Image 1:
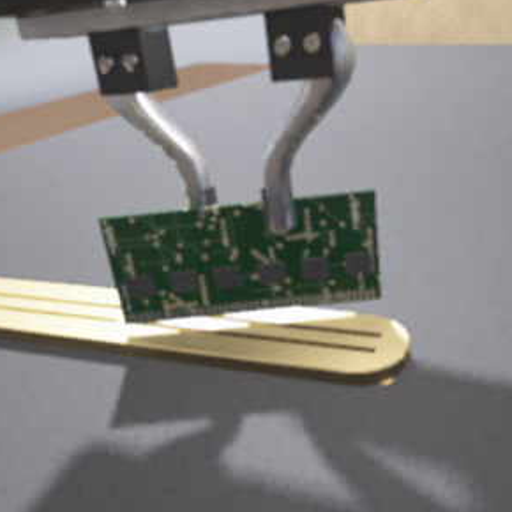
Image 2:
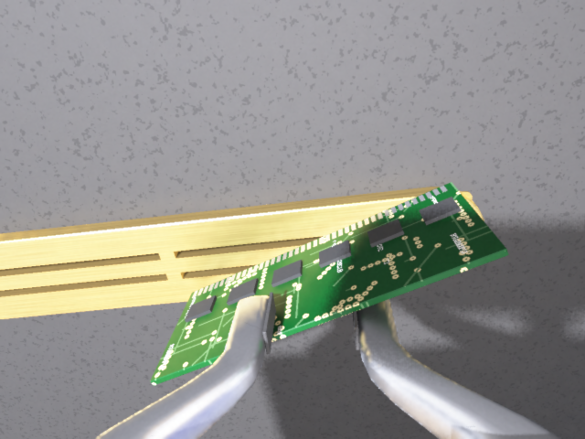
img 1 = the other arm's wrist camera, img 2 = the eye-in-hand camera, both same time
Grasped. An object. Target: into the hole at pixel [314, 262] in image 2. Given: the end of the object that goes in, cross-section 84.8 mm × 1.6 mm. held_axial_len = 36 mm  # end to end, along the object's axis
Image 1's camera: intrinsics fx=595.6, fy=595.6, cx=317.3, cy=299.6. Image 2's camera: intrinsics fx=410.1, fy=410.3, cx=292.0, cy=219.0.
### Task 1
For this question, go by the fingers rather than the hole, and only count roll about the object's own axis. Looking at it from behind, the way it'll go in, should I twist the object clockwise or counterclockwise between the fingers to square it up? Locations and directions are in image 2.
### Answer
clockwise
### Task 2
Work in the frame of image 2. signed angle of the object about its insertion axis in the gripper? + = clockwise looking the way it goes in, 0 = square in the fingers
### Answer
-21°
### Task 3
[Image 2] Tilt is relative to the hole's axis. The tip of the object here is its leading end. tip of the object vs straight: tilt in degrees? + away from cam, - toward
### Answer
+6°
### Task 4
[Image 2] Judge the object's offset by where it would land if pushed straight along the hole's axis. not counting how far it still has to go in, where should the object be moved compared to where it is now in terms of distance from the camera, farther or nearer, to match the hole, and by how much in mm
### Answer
farther, 9.4 mm
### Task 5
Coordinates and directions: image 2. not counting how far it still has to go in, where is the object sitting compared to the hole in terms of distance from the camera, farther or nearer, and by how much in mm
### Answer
nearer, 9.4 mm
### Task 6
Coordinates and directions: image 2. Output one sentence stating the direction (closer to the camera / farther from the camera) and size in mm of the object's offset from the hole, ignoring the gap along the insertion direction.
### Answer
The object is 9.4 mm closer to the camera.
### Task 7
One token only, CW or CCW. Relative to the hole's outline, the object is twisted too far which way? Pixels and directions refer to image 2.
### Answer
CCW
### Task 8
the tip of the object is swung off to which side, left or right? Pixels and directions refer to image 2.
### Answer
right
